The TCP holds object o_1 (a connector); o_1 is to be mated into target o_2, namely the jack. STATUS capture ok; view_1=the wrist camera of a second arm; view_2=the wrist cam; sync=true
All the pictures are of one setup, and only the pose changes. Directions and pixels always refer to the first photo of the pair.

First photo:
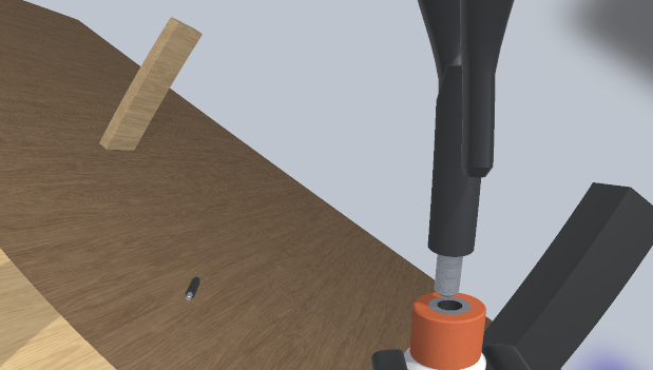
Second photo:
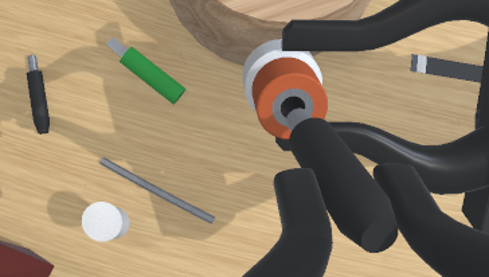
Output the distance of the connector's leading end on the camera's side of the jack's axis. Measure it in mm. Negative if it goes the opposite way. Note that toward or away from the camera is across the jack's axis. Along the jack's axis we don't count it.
0.8
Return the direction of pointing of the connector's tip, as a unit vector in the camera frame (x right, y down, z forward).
[0.00, 0.95, 0.30]
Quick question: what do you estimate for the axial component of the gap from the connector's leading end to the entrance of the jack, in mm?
3.3 mm

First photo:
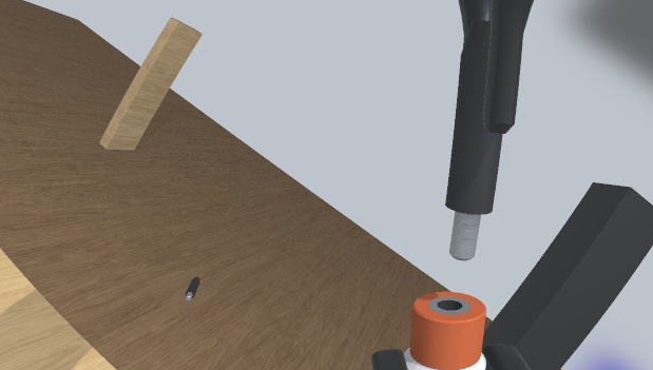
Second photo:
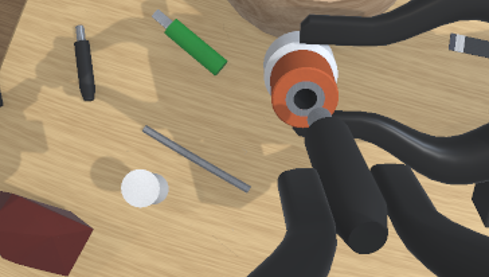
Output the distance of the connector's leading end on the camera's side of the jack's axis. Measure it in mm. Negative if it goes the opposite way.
1.6
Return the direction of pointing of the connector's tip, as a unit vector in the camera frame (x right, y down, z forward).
[-0.06, 0.97, 0.25]
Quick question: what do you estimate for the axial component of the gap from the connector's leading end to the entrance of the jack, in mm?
12.0 mm

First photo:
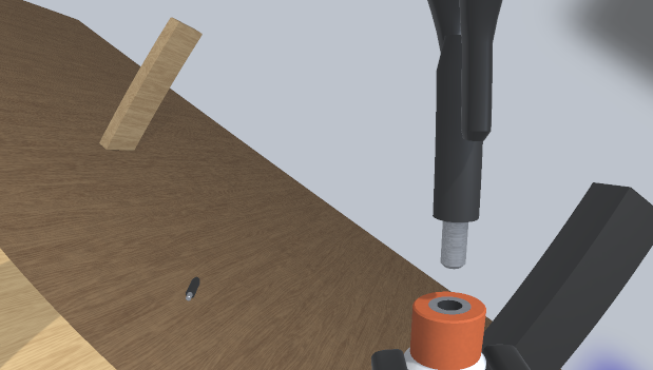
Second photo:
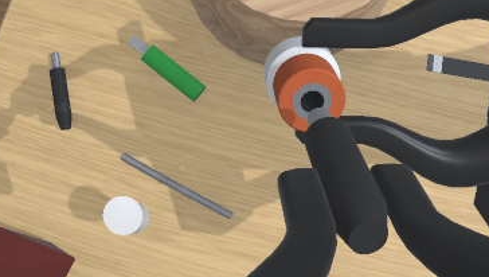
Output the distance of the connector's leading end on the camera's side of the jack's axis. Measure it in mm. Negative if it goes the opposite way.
0.0
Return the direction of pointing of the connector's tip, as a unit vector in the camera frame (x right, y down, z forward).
[0.00, 0.98, 0.19]
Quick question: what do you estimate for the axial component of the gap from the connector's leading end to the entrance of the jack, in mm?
9.3 mm

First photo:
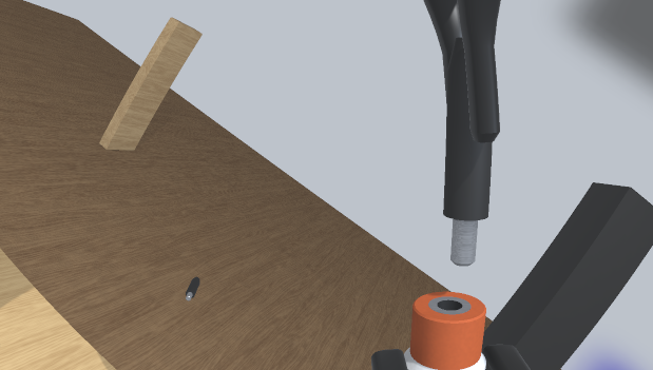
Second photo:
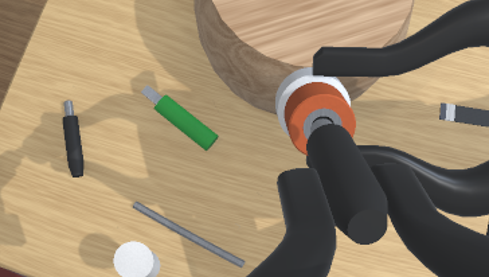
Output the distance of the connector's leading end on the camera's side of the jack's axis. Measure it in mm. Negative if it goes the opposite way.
-2.5
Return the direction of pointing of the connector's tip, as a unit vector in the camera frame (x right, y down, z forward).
[0.00, 0.98, 0.19]
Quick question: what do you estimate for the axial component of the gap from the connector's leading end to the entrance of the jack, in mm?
9.2 mm

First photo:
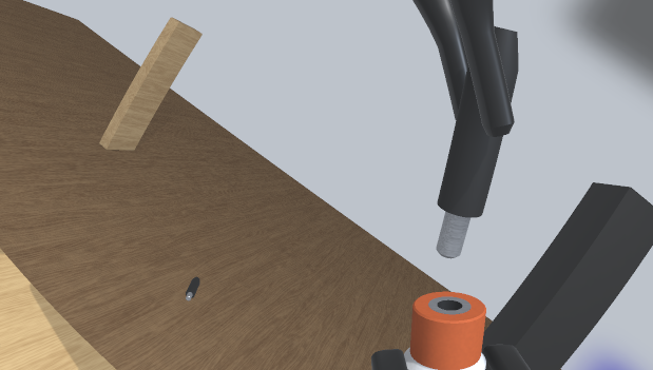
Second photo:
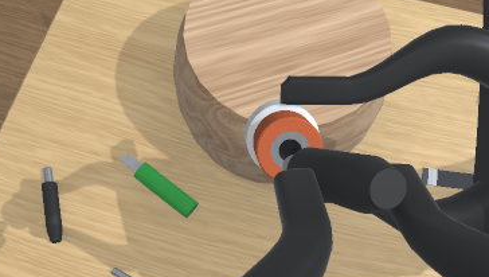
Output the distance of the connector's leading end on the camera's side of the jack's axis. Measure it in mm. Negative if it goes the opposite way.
-0.5
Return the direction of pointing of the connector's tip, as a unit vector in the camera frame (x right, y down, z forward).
[-0.15, 0.92, 0.35]
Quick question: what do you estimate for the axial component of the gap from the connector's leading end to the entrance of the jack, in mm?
11.8 mm

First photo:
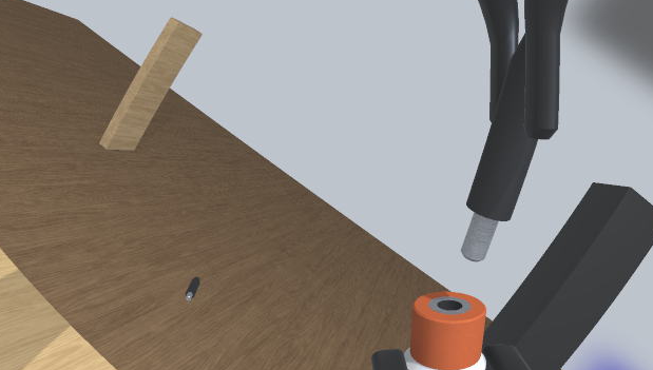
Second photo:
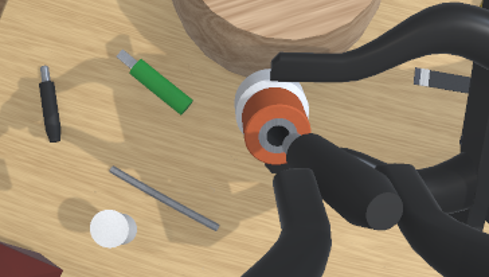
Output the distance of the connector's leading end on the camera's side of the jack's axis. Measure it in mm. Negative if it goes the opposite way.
0.9
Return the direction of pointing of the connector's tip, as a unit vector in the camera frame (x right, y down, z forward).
[-0.22, 0.91, 0.34]
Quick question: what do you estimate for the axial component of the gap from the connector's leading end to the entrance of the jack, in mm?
11.9 mm
